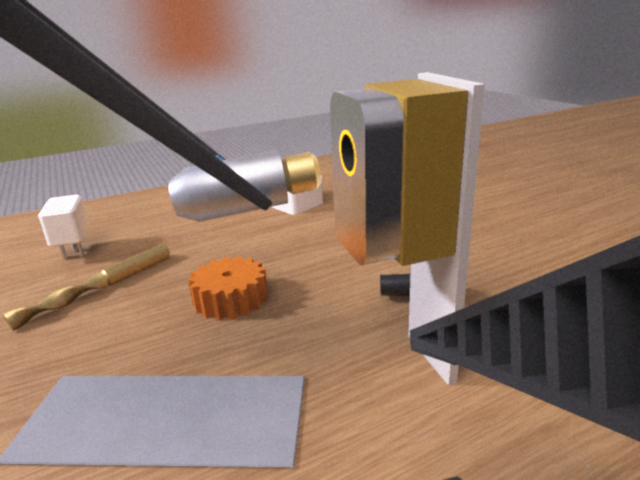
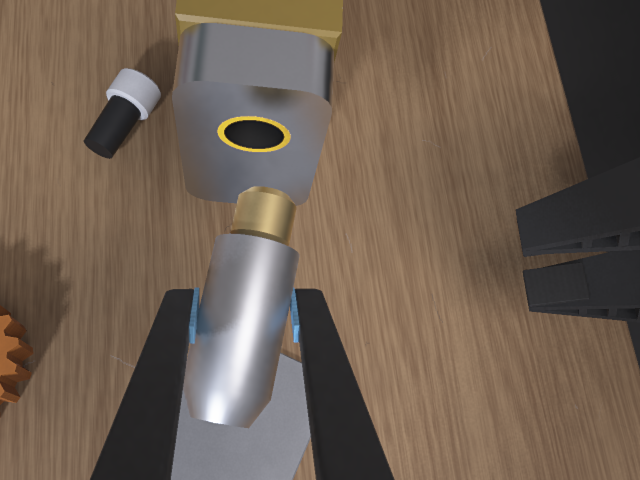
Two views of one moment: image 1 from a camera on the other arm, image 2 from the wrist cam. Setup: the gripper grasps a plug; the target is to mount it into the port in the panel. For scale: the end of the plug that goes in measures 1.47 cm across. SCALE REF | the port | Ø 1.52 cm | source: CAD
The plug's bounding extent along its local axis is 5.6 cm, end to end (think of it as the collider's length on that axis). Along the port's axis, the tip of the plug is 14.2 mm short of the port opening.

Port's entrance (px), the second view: (254, 135)
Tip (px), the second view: (269, 194)
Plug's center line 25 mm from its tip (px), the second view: (248, 291)
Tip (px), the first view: (318, 169)
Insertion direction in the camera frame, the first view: [0.95, -0.18, 0.27]
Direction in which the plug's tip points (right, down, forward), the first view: [0.97, -0.21, 0.11]
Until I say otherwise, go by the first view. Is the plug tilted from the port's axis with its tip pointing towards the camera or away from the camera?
Towards
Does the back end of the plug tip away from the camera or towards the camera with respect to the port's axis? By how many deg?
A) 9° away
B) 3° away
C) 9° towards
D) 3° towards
A
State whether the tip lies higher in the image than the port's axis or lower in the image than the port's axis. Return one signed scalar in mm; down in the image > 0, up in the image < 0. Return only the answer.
5
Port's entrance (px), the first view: (347, 153)
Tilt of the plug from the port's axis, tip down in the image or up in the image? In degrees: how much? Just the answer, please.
3° up
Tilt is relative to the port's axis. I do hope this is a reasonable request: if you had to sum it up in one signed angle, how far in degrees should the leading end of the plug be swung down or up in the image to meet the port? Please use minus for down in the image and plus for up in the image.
-3°
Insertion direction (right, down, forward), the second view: [0.04, -0.94, 0.35]
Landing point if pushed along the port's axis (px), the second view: (273, 143)
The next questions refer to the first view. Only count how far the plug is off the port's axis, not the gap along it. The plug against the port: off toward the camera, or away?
toward the camera
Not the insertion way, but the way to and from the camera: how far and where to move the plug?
4 mm farther from the camera
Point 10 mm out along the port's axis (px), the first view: (324, 156)
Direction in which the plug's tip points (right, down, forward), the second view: [0.18, -0.95, 0.27]
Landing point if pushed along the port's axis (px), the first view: (352, 164)
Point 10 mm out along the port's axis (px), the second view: (251, 171)
